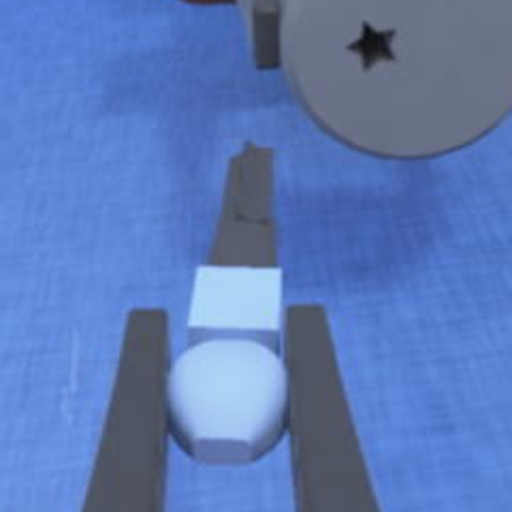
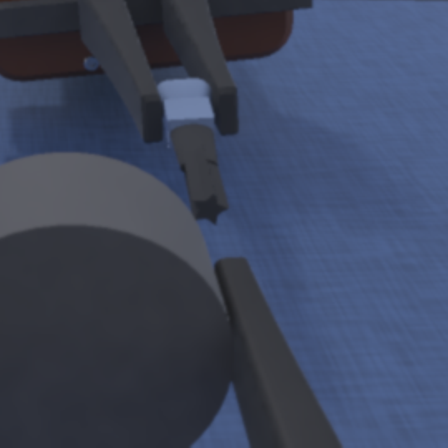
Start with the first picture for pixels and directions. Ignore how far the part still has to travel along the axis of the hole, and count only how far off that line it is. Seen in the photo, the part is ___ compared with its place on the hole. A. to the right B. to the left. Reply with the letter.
B
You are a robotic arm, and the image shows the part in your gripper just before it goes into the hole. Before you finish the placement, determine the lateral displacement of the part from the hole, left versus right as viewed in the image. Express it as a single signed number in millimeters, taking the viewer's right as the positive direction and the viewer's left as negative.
-21.2 mm
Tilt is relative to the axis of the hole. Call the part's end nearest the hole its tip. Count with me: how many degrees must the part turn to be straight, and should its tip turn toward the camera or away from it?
3.2 degrees, away from the camera.
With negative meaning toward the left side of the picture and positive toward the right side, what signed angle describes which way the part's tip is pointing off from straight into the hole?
+4.5°
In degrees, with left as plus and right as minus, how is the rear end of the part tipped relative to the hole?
+4.5°
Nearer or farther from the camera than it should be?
farther
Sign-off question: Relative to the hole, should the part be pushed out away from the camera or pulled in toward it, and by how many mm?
In toward the camera, 4.8 mm
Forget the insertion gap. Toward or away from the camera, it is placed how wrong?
Too far away from the camera
